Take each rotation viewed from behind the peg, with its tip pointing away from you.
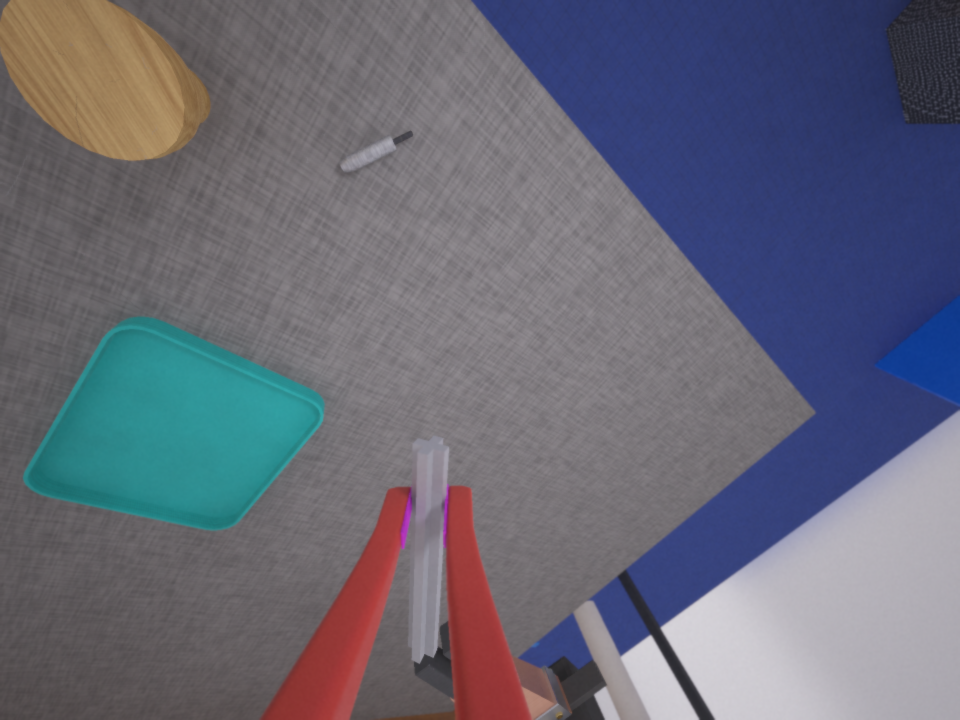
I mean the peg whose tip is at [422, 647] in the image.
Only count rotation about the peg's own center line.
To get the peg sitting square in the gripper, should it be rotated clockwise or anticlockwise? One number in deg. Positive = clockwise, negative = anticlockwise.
-23
